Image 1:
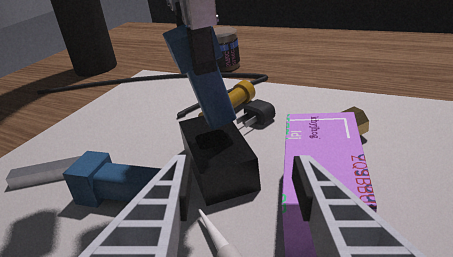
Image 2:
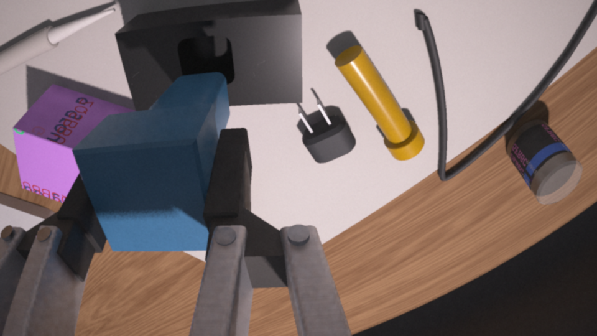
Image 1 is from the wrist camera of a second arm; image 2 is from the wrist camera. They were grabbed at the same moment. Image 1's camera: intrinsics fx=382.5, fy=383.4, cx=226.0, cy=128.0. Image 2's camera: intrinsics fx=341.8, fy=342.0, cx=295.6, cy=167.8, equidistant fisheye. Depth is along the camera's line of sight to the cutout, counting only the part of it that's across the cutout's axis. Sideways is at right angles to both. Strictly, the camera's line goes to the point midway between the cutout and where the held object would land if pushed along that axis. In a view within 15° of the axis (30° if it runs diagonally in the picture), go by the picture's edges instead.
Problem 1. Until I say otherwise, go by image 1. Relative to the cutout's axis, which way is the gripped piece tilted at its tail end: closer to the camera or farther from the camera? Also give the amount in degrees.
Closer, 1 degree

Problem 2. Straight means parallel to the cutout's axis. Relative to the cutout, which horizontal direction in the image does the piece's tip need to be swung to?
Left

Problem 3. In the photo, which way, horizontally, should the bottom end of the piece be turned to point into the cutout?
Left

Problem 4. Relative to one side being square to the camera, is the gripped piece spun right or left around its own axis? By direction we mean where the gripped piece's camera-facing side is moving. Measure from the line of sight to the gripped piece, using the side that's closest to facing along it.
Right

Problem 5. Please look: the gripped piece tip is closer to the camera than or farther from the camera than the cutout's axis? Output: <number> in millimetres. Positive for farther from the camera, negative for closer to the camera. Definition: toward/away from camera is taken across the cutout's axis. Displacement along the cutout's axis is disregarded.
1.9

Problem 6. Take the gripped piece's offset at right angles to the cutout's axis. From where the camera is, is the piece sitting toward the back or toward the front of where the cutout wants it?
back

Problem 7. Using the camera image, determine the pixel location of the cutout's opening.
x=211, y=139

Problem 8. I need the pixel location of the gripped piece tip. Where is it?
x=220, y=118

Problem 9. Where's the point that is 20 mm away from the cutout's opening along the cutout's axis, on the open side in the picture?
x=208, y=119

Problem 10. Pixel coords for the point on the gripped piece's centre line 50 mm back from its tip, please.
x=201, y=67

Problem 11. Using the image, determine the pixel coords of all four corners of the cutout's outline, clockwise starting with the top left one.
x=193, y=135, x=222, y=128, x=230, y=142, x=200, y=151

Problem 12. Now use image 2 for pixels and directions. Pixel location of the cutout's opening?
x=206, y=62

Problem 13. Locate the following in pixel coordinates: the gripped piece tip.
x=202, y=99

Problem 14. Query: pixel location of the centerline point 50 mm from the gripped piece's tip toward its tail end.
x=175, y=147

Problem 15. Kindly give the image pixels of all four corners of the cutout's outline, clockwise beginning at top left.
x=175, y=39, x=230, y=34, x=236, y=84, x=185, y=88

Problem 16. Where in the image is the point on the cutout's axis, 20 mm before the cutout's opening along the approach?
x=198, y=80

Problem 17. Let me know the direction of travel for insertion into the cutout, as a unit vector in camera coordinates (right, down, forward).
[-0.04, -0.66, 0.75]

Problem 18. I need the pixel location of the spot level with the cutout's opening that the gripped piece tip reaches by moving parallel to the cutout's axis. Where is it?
x=209, y=81

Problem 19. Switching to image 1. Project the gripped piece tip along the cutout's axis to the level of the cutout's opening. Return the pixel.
x=223, y=136

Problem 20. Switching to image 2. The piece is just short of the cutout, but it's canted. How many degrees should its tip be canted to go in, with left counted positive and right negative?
+4°

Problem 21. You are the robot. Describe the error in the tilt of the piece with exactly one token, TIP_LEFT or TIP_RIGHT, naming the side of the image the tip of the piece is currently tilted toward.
TIP_RIGHT
